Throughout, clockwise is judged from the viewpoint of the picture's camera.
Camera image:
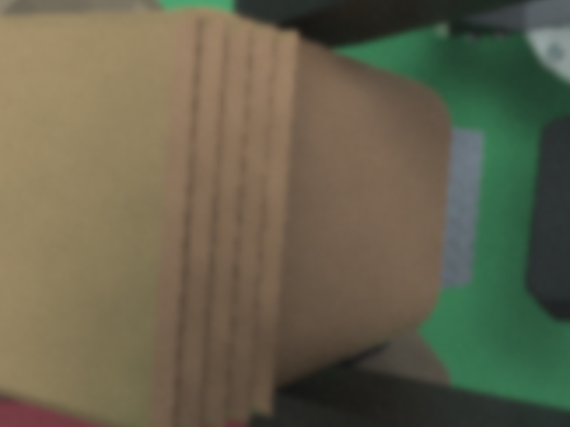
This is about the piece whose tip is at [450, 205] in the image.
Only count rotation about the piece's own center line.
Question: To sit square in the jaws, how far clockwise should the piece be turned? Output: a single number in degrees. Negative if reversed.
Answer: -7

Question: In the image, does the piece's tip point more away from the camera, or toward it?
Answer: Away

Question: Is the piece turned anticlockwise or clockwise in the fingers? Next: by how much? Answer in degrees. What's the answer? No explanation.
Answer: Clockwise, 7 degrees
